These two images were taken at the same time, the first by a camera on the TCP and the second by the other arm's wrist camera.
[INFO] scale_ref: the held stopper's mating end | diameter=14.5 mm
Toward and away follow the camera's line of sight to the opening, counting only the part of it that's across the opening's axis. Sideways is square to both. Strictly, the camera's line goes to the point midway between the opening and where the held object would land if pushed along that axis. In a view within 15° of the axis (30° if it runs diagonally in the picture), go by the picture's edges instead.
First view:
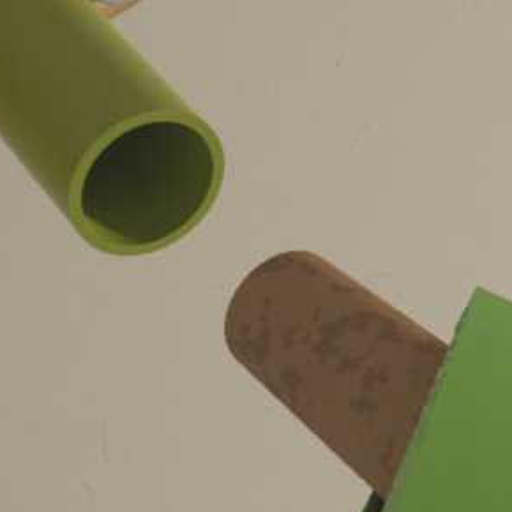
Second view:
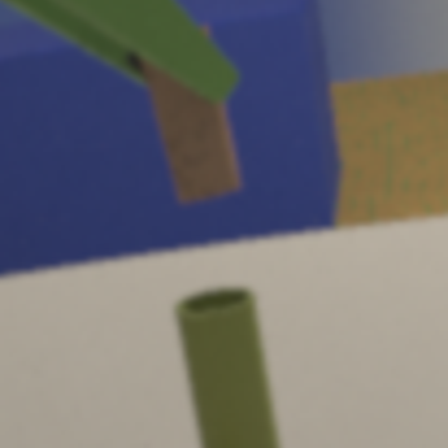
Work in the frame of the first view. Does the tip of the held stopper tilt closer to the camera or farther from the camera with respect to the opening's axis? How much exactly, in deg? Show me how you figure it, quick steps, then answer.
Tip at [282, 311]
20 mm back along its center line: [400, 407]
If it were straight, that would be at [390, 431]
The difference has a component of 10.1 px closer to the camera
At about 6.4 px/mm, that's 10.1 / 6.4 = 1.6 mm
Its back end leans asin(1.6 / 20) = 5° that way, so its tip points farther from the camera
Final answer: farther, 5°
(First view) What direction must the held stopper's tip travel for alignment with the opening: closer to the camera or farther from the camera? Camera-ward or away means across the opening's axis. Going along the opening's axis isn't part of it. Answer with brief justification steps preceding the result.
The first view: tip at [282, 311], opening at [148, 184]
The second view: tip at [210, 194], opening at [214, 300]
Let g be the gap along the axis, d the offset away from the first view's camera, and s the offset to the right in the first view
s ≈ 1.6 mm
In the first view it looks 17.7 mm out along the axis: 0.67 g + 0.74 d = 17.7
In the second view it looks 22.7 mm out along the axis: 0.96 g - 0.04 d + 0.29 s = 22.7
Solving: g = 23.3 mm, d = 2.8 mm
Final answer: closer
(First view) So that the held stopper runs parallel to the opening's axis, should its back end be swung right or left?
left
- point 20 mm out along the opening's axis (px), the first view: [240, 288]
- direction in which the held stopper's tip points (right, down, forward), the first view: [-0.64, -0.48, 0.60]
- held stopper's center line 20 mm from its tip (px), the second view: [188, 104]
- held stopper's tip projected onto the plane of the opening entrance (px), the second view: [227, 296]
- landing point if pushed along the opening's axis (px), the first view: [173, 189]
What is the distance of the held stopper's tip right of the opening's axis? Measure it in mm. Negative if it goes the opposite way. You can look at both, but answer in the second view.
+2.9
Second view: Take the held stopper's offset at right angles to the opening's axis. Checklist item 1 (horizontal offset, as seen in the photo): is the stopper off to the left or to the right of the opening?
Right
